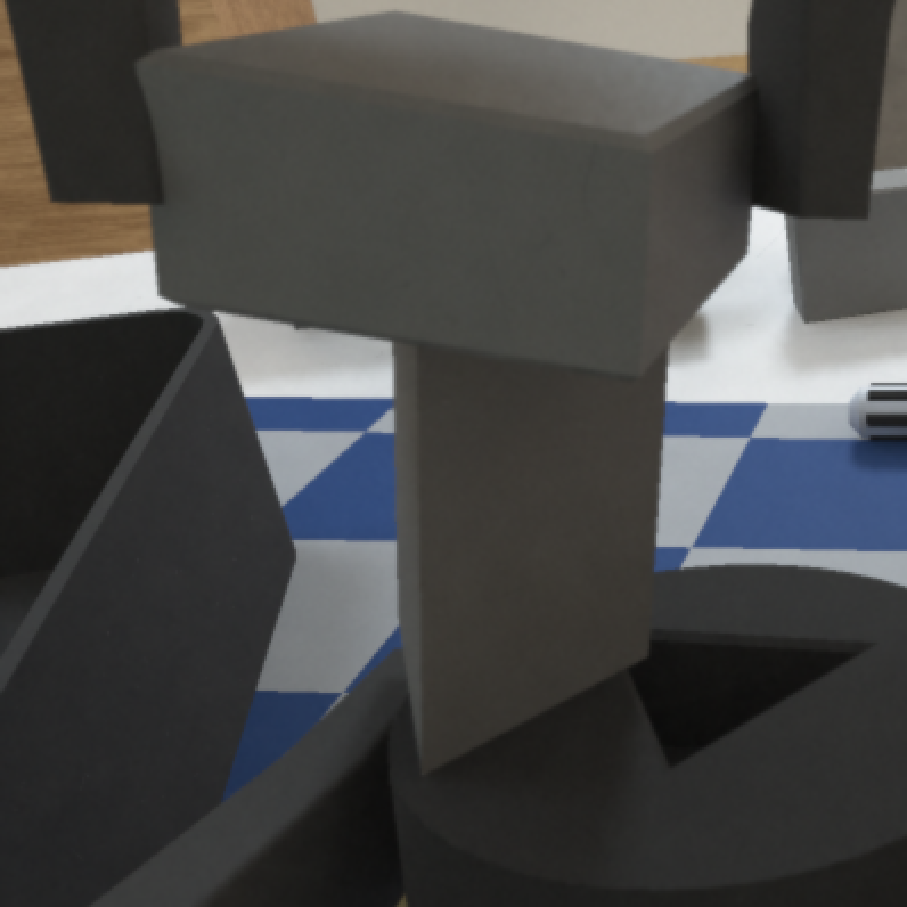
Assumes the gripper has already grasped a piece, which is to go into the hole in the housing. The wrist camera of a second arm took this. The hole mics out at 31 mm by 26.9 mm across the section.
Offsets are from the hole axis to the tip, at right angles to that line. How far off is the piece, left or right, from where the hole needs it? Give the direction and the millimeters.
24.2 mm left

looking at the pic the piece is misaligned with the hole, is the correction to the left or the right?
to the right

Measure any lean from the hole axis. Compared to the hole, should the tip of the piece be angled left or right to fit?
Right.

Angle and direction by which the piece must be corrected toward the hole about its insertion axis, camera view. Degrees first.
2° clockwise

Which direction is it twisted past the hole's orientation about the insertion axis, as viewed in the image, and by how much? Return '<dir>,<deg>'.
counterclockwise,2

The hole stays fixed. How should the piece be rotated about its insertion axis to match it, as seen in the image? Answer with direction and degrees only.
clockwise 2 degrees

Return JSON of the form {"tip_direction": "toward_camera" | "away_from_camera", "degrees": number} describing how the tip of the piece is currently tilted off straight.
{"tip_direction": "away_from_camera", "degrees": 7}

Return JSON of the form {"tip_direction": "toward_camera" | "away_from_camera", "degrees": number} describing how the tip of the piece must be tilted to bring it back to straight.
{"tip_direction": "toward_camera", "degrees": 7}
